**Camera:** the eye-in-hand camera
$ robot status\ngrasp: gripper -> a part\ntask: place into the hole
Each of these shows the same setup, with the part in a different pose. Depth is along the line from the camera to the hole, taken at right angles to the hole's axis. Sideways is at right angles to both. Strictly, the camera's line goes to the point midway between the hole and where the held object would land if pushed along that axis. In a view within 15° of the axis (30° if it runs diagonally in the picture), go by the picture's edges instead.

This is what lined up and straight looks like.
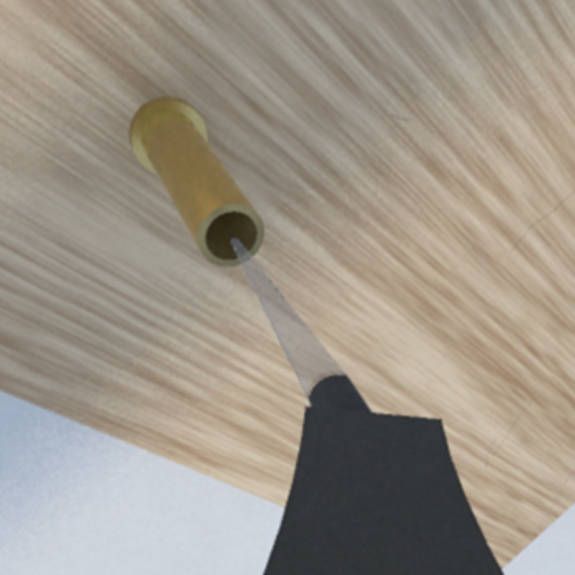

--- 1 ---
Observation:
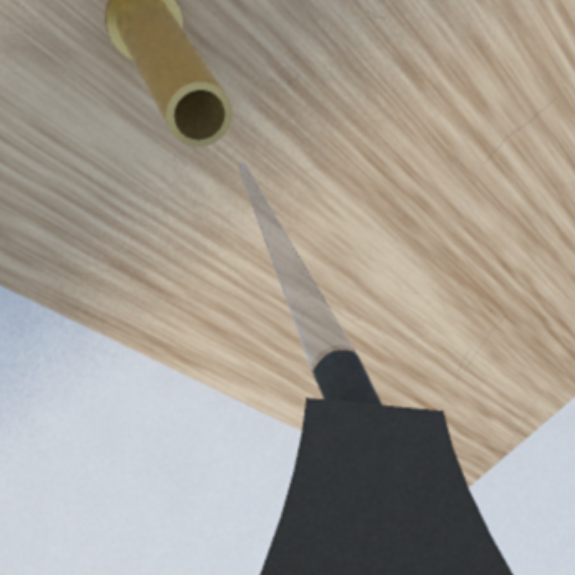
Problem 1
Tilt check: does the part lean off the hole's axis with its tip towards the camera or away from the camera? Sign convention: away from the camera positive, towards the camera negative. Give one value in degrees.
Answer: -6
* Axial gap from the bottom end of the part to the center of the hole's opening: 2.25 cm

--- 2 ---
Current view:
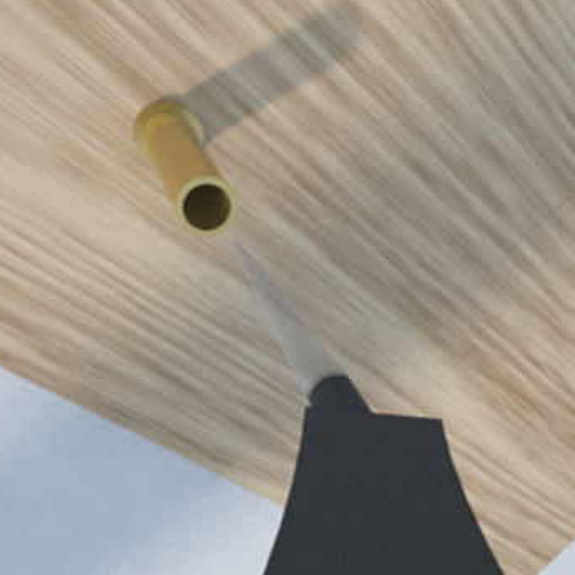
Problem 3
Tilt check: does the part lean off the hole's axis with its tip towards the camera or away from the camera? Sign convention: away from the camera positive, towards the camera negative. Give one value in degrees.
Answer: -6
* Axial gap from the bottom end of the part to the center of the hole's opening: 1.90 cm

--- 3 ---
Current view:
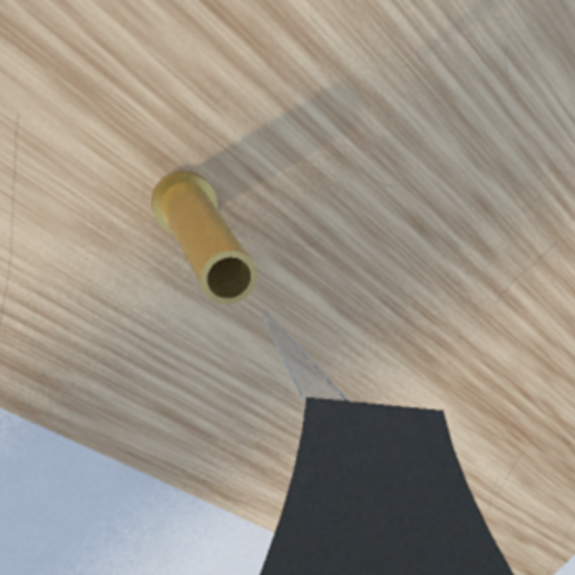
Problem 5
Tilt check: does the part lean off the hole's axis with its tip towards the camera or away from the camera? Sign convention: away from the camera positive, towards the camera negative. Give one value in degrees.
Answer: 7
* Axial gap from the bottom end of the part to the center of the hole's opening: 2.22 cm

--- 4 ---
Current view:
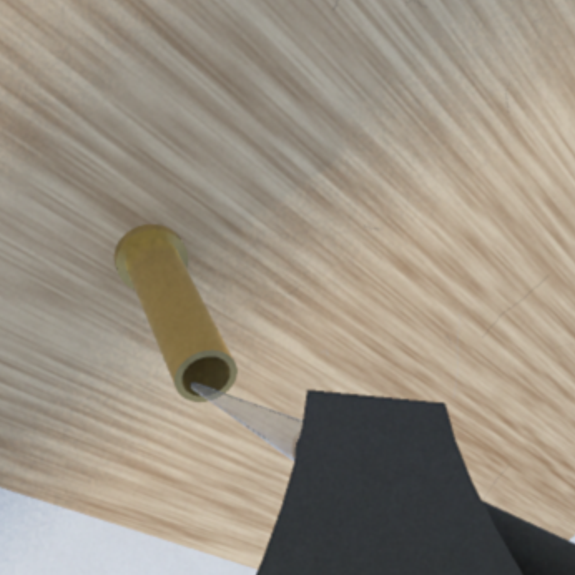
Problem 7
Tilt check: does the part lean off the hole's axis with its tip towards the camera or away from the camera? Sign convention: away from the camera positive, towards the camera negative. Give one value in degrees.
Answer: 20
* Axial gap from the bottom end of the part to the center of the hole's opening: 0.22 cm

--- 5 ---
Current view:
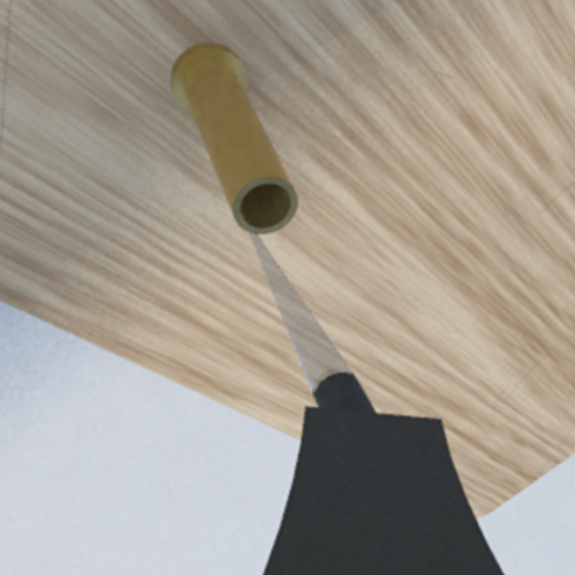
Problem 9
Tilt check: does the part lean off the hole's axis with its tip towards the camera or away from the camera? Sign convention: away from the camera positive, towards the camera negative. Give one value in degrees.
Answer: 7
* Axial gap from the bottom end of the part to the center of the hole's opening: 0.58 cm

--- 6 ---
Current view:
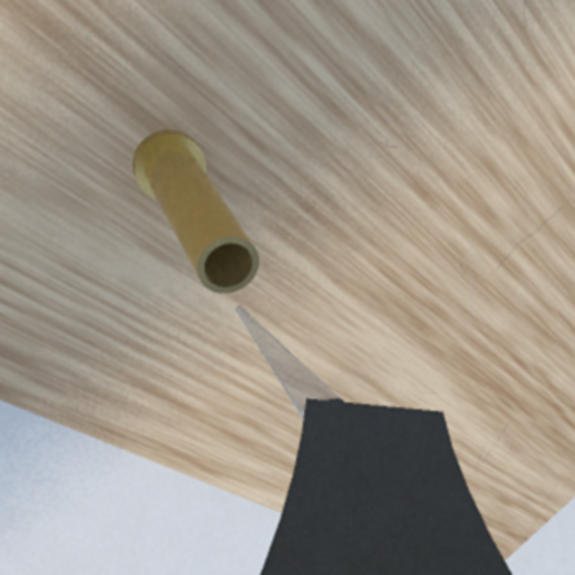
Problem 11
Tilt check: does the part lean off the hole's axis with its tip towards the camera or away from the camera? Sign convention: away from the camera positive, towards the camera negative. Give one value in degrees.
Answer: 11
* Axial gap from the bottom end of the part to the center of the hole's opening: 0.89 cm

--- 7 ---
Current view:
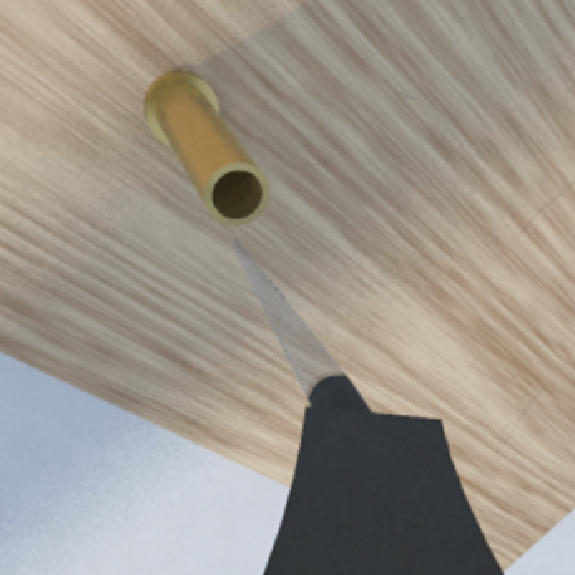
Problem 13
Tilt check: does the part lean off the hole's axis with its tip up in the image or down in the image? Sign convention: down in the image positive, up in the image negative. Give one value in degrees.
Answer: -1
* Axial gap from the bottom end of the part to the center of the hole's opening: 0.98 cm
